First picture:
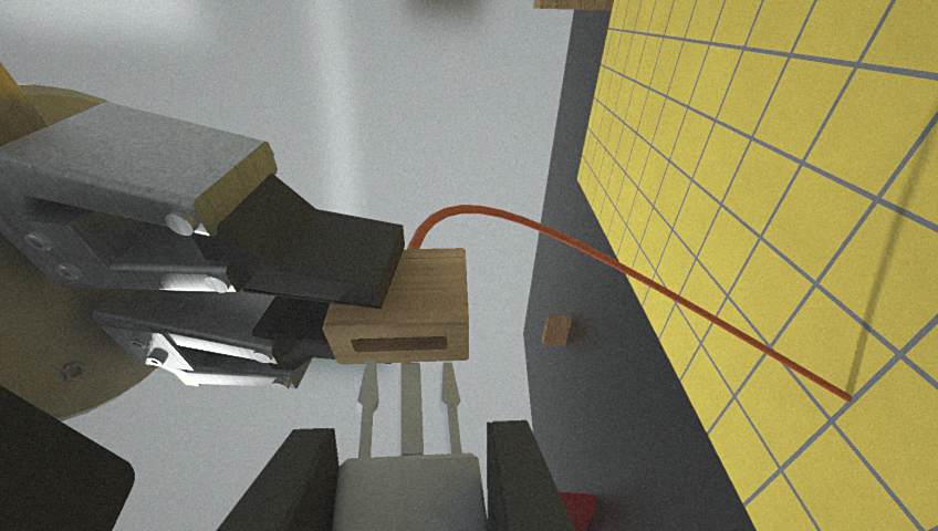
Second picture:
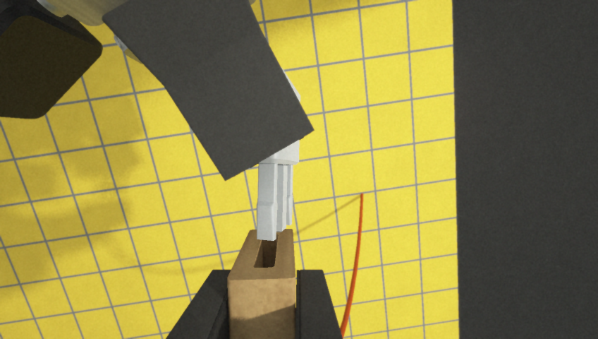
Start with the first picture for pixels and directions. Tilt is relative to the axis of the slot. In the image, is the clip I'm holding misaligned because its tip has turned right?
No

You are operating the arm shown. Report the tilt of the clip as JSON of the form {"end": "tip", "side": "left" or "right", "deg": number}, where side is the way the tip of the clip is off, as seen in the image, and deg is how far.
{"end": "tip", "side": "left", "deg": 5}

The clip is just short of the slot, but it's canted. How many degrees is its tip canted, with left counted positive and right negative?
+5°

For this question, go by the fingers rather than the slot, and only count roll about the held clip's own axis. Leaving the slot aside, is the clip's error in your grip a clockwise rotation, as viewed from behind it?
Yes

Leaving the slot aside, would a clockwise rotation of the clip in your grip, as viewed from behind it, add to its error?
Yes

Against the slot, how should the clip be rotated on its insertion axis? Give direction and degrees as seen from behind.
Anticlockwise 15°

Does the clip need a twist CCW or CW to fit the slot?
It needs a 15° twist CCW.

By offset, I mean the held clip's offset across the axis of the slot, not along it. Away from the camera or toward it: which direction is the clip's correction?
Toward the camera.

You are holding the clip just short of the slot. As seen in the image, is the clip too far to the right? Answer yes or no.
Yes

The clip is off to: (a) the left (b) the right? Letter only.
b

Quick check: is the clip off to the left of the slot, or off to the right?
It's off to the right.
